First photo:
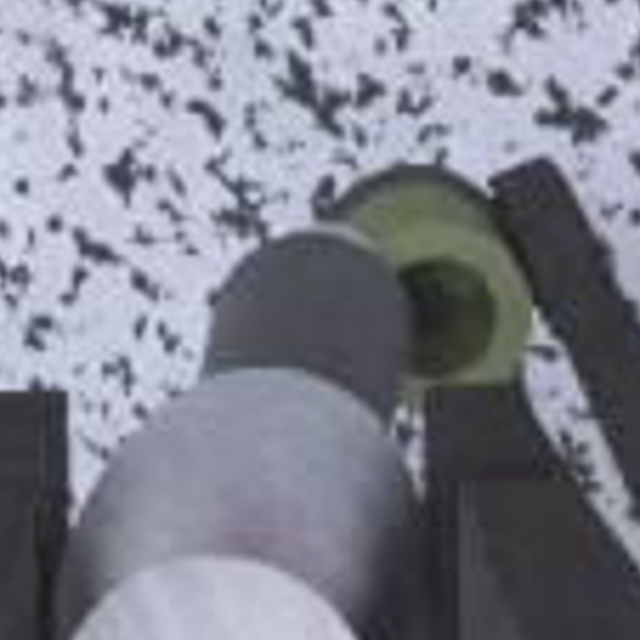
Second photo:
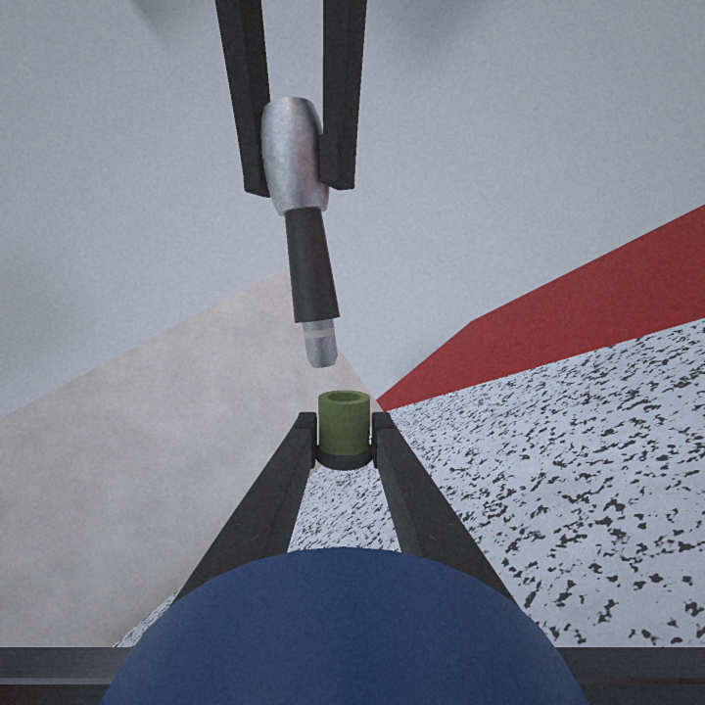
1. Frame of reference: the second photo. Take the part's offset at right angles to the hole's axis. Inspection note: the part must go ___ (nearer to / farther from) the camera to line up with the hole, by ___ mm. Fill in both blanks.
Nearer to, 12 mm
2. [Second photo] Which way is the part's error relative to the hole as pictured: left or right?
Left
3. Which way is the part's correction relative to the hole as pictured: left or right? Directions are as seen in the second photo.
Right
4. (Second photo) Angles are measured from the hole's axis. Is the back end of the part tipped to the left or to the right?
left
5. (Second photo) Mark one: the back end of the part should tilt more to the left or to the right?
right
